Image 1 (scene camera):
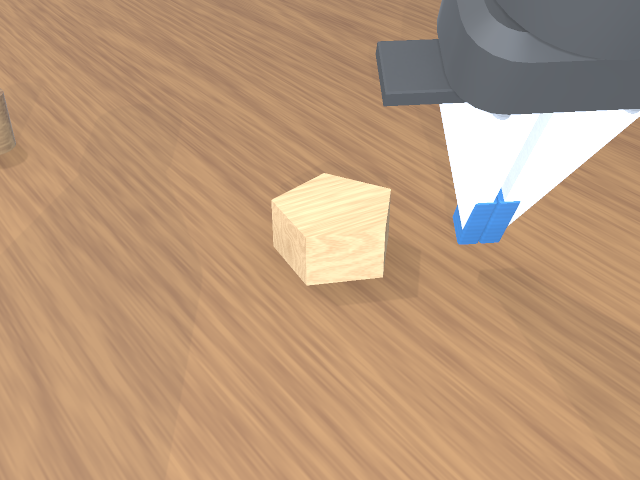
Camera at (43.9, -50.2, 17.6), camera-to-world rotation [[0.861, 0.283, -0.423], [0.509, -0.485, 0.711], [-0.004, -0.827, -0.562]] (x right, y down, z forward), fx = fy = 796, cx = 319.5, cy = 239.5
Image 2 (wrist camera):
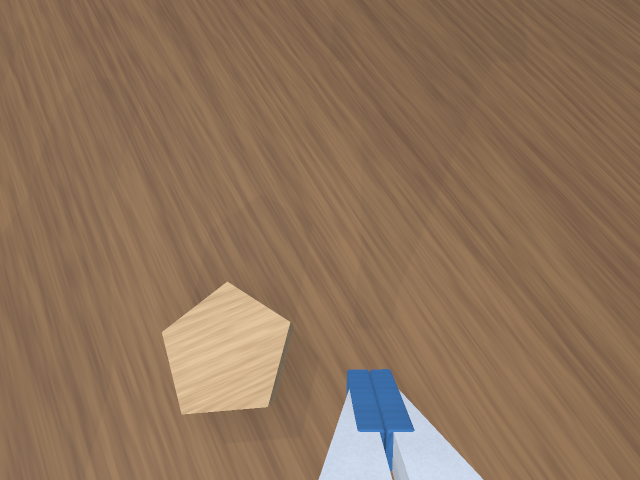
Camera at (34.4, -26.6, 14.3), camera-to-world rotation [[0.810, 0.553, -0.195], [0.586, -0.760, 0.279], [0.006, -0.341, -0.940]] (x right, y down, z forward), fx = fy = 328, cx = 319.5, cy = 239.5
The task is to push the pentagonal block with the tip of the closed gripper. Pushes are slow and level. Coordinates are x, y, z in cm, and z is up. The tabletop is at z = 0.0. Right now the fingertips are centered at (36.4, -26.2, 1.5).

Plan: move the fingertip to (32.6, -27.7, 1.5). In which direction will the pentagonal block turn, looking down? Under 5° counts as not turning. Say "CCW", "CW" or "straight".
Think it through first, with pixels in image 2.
The push goes from (368, 384) to (259, 354).
In image 2, it goes mostly left.
The center of mass is at (233, 349).
The push's line passes through the center of mass.
Pushing left, through the center of mass, slides it with almost no turn.
Answer: straight
